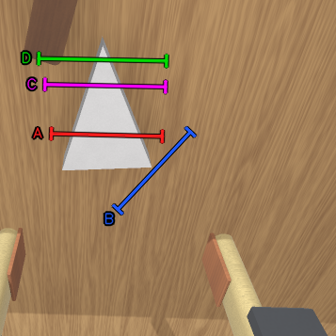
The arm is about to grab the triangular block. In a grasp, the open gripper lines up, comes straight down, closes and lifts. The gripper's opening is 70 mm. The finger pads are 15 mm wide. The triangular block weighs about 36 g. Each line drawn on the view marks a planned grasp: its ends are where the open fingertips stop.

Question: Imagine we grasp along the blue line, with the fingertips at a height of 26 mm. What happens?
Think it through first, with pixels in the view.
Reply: Open fingertips: (117, 209) and (190, 131)
Way in: clear.
Between the pads: nothing. They close 8 mm short of it.
Answer: The fingers miss it, and close on air.
